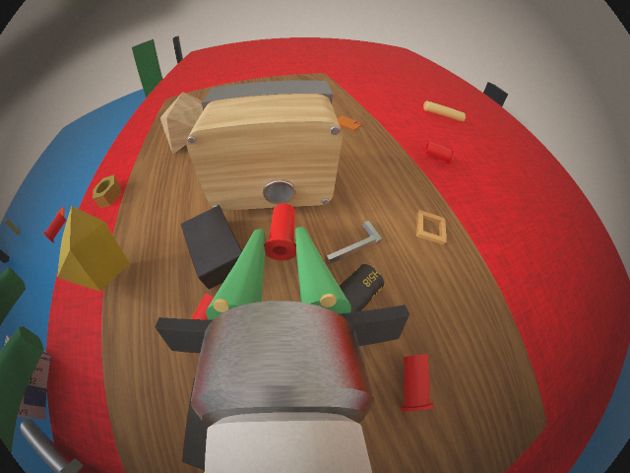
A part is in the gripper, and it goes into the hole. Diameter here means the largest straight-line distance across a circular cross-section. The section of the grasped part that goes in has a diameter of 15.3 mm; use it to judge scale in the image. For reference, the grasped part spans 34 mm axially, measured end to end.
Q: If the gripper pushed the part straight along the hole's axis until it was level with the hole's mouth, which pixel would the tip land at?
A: [284, 197]
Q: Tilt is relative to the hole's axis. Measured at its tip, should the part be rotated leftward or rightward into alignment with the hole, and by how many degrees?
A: Leftward, 6°
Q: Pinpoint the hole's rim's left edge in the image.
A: [266, 194]
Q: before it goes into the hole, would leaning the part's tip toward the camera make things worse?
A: no
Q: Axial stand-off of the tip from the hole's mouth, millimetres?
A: 14 mm
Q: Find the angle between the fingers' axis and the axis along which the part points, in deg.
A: 19
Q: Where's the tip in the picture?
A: [284, 211]
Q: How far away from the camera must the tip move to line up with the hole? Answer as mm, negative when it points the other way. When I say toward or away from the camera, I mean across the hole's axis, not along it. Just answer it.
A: -4
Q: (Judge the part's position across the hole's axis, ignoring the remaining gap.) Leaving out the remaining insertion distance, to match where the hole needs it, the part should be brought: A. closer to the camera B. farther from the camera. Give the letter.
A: A
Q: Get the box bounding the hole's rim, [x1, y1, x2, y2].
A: [266, 184, 292, 202]
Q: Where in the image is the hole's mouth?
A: [279, 193]
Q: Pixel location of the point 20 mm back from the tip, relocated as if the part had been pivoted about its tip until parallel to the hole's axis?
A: [285, 235]
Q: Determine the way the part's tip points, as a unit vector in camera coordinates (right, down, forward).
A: [-0.02, -0.76, 0.65]
